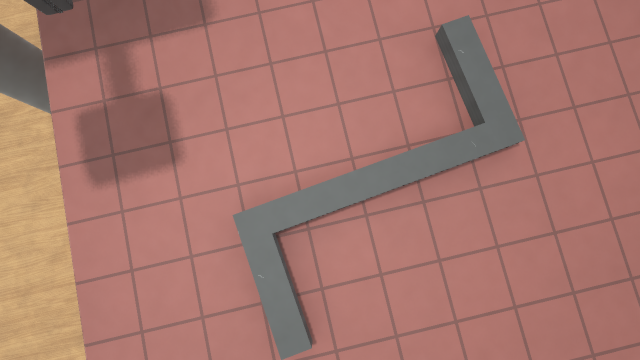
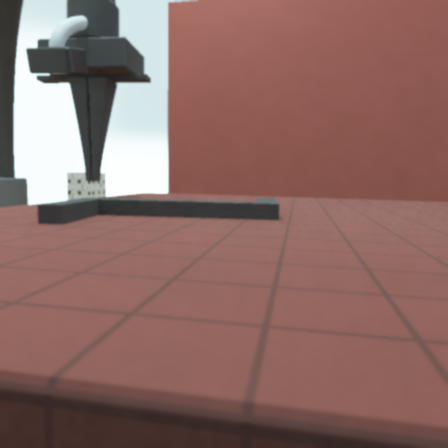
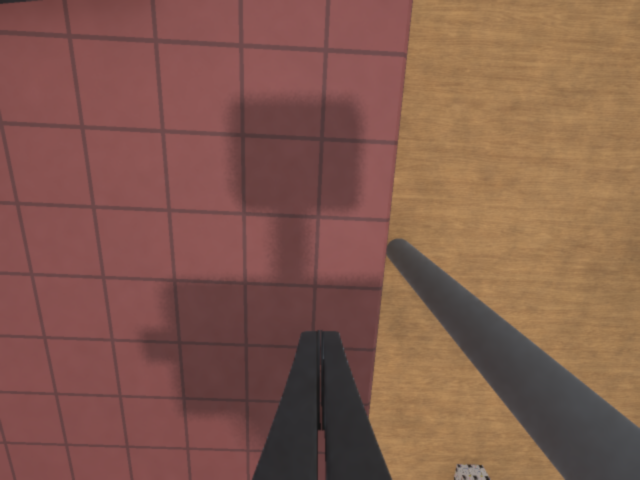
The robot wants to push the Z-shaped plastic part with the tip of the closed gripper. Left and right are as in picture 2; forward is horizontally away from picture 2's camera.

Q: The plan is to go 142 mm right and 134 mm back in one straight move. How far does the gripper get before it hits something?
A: All the way
